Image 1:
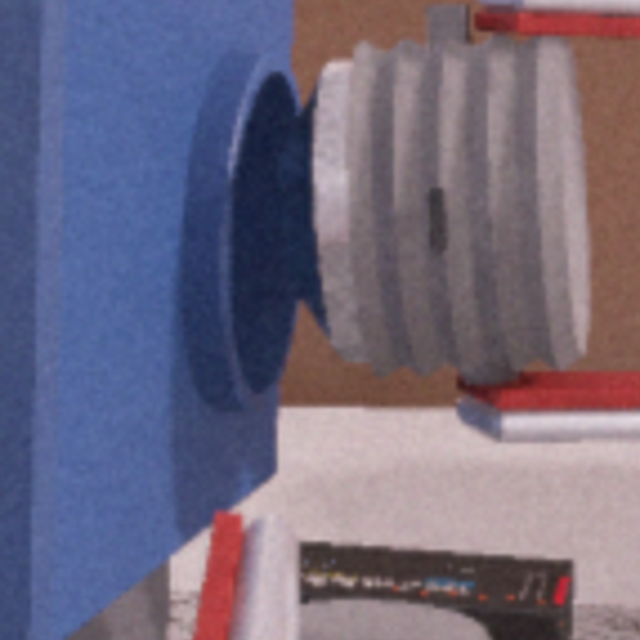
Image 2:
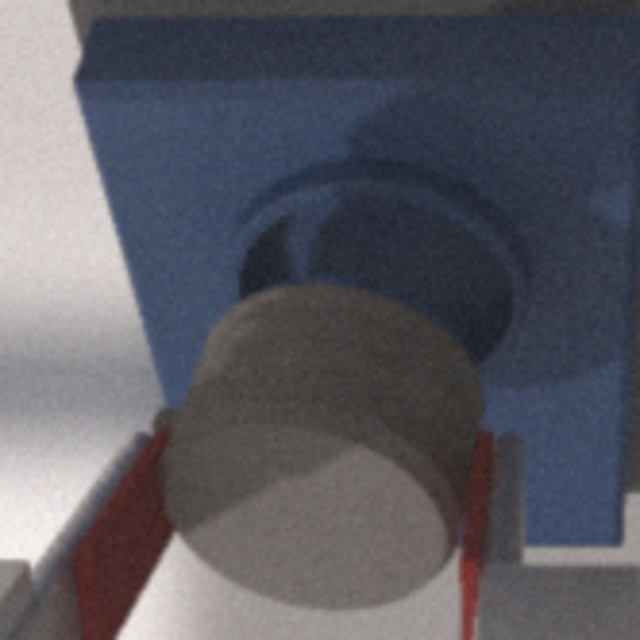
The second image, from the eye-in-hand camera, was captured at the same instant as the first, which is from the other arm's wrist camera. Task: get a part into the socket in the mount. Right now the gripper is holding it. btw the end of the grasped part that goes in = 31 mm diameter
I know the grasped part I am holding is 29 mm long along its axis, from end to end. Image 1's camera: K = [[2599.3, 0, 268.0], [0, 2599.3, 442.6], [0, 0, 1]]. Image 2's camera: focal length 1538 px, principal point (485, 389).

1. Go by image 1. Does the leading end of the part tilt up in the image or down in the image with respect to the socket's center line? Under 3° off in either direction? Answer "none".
down
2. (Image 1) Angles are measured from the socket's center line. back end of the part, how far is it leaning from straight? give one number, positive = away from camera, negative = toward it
+2.2°
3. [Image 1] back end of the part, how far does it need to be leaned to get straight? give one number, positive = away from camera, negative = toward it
-2.2°
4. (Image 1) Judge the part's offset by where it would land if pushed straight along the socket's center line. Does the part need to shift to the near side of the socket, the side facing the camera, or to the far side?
far
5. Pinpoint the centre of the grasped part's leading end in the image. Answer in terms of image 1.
(292, 215)
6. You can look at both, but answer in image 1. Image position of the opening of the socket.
(269, 233)
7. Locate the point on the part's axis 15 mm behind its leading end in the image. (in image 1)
(436, 207)
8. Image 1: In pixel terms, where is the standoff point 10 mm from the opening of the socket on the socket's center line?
(362, 239)
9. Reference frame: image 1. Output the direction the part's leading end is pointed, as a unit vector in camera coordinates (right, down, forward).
[-0.98, 0.04, 0.19]
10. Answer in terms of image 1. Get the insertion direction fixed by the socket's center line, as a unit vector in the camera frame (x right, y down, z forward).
[-0.97, -0.07, 0.22]
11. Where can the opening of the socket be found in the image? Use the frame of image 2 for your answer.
(376, 300)
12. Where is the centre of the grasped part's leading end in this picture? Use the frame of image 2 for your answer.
(357, 343)
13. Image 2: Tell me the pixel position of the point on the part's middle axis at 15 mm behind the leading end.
(332, 431)
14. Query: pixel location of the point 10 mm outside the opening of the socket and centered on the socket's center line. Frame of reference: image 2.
(369, 360)
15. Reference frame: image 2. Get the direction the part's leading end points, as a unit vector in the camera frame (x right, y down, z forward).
[0.14, -0.71, 0.69]
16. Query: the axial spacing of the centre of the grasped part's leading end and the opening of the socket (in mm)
3.3
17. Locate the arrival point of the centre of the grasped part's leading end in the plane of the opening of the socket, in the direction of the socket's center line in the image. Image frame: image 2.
(359, 324)
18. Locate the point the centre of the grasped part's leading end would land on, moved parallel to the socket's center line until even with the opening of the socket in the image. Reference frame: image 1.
(261, 214)
